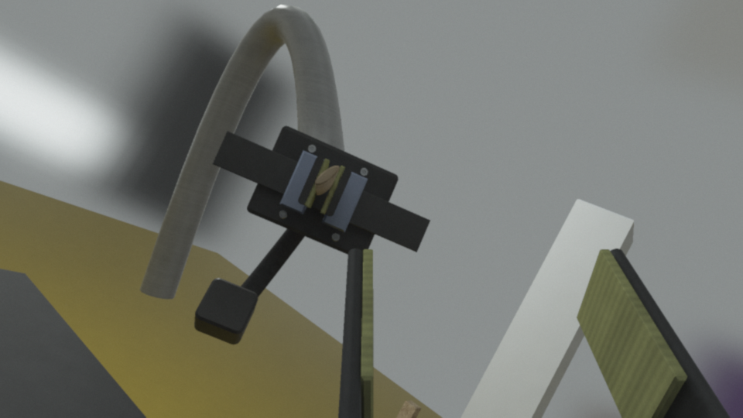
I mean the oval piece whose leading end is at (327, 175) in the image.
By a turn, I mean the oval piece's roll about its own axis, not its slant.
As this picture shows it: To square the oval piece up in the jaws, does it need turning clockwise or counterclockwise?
counterclockwise
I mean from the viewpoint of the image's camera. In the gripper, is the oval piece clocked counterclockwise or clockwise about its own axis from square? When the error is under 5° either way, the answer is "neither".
clockwise
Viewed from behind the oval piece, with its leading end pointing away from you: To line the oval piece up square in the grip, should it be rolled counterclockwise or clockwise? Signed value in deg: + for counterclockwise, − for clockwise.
-29
